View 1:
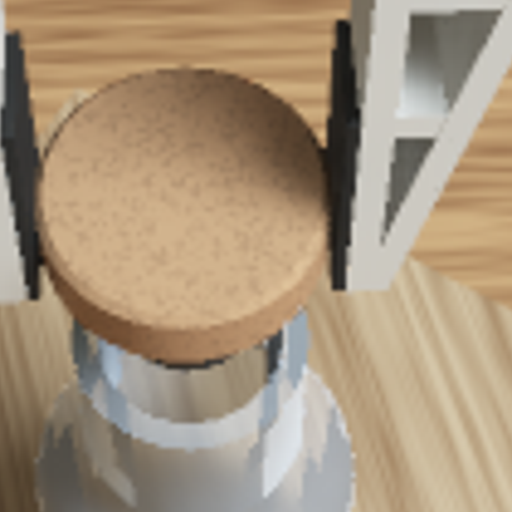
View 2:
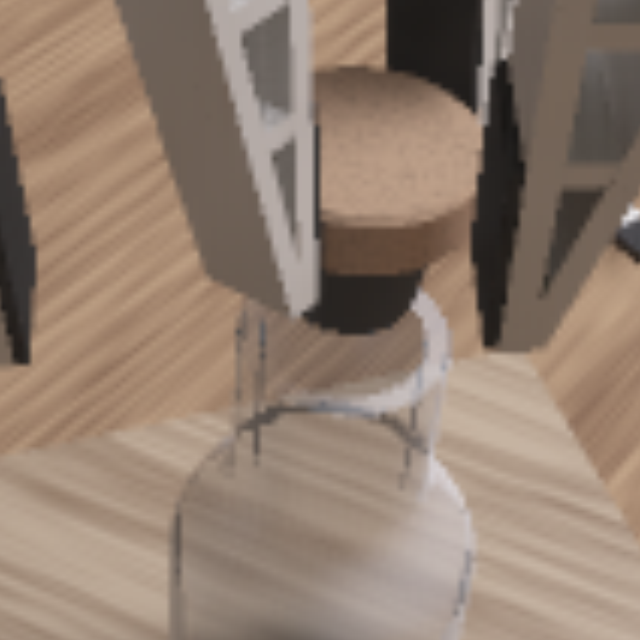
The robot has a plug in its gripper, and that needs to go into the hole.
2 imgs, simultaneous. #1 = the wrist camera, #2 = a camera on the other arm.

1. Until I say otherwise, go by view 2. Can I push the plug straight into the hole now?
Yes. It's lined up and straight, so push it straight in.
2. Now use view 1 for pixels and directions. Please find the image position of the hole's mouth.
(189, 335)
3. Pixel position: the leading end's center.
(187, 300)
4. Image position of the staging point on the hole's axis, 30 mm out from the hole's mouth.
(185, 221)
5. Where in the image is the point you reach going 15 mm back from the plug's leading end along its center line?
(184, 242)
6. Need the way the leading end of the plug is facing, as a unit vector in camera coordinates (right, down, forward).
[0.03, 0.54, 0.84]
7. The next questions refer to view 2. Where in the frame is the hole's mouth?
(343, 336)
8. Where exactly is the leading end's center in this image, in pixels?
(348, 287)
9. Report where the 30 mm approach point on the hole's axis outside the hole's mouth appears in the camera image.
(360, 181)
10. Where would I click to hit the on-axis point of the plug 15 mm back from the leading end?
(356, 208)
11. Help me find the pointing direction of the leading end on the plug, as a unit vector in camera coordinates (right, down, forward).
[-0.03, 0.76, 0.65]
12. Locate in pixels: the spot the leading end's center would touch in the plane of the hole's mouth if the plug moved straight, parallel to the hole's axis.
(343, 336)
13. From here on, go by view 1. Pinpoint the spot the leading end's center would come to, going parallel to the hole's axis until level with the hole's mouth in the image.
(188, 335)
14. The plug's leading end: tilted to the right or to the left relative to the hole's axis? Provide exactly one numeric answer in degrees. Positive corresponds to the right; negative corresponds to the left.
0.0
